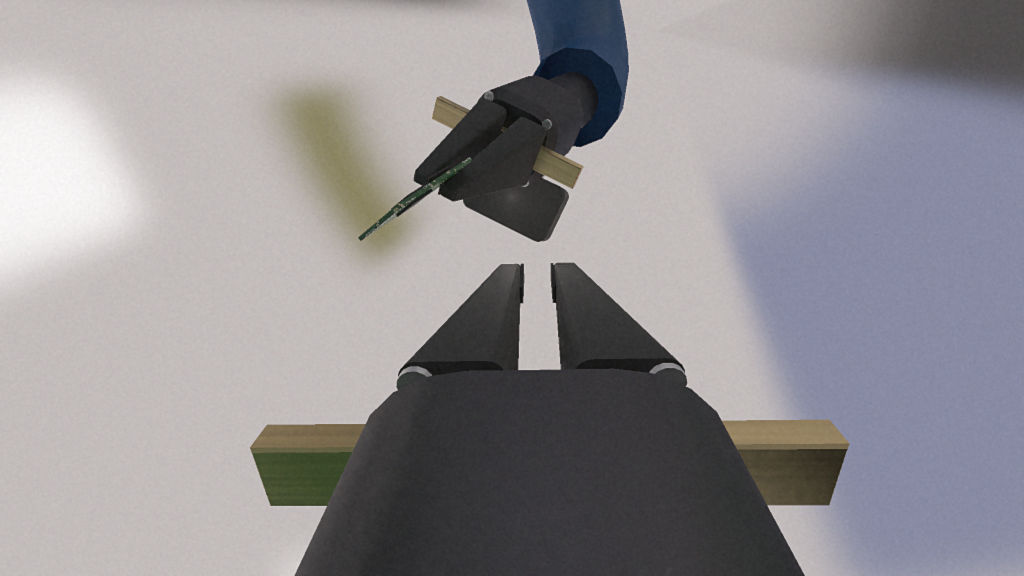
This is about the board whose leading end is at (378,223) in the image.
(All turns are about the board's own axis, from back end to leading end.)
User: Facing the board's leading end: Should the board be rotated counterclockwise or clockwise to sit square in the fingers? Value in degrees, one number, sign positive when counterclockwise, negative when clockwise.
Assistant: 31
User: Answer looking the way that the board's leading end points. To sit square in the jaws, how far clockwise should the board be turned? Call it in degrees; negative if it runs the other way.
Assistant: 31
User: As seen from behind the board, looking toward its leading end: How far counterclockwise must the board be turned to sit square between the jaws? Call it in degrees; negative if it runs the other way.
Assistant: -31
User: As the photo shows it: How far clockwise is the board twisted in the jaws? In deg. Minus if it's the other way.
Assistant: 31
